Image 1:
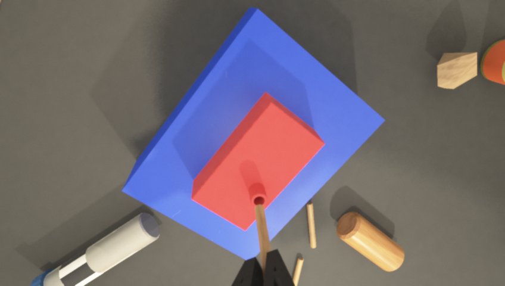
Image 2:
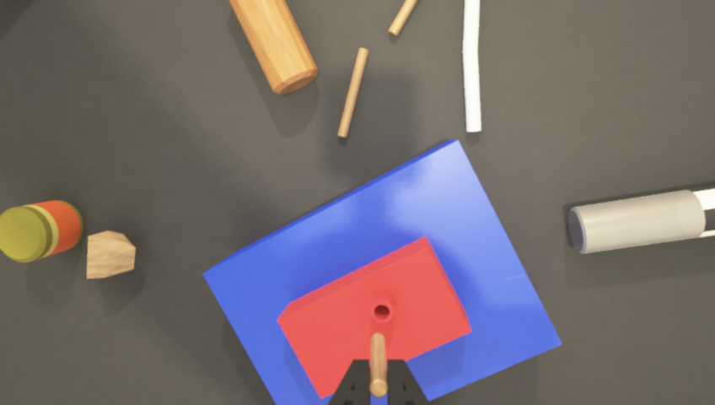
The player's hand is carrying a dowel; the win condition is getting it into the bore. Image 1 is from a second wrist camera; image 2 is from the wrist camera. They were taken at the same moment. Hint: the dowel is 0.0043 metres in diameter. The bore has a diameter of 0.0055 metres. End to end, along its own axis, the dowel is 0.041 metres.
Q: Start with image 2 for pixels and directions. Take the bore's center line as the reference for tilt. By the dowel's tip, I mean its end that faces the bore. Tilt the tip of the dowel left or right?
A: Right
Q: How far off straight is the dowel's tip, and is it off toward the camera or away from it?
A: 8°, away from the camera
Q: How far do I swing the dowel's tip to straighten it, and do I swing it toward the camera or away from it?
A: 8°, toward the camera
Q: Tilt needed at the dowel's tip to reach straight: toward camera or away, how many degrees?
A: Toward, 8°
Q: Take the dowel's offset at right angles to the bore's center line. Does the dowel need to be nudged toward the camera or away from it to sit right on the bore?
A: Toward it
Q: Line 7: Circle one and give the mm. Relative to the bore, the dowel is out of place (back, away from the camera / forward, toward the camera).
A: Back, away from the camera, 4.7 mm
